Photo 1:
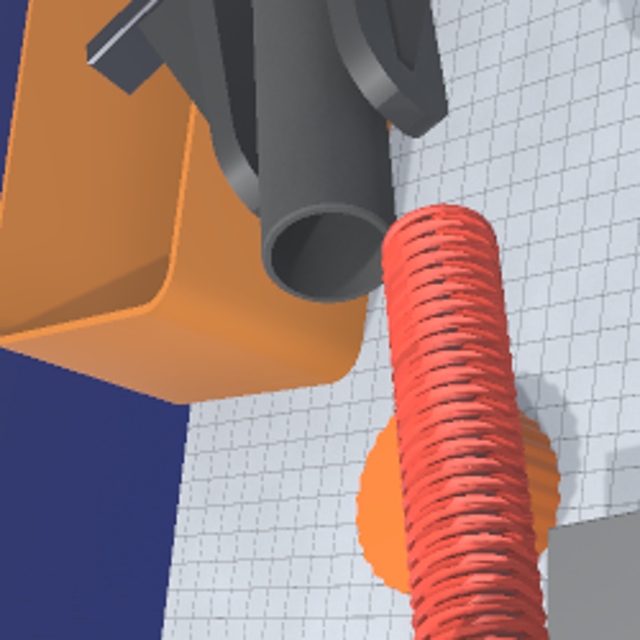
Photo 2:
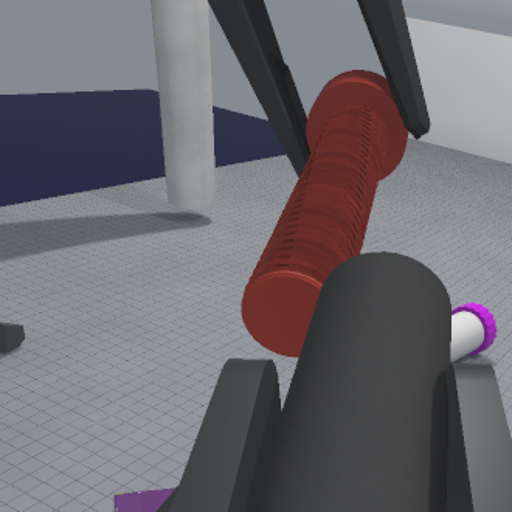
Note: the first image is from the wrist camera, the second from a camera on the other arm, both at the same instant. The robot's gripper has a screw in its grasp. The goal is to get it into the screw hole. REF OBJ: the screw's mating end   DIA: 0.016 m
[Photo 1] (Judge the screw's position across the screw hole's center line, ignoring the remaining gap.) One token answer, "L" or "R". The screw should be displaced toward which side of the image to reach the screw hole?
L

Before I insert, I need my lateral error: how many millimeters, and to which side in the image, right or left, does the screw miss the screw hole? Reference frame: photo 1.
14.9 mm, right

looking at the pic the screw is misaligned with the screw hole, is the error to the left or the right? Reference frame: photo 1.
to the right

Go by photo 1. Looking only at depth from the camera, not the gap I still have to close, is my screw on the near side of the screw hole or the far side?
It's on the near side.

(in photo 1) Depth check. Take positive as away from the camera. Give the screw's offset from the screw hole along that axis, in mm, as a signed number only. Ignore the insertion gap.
-4.9
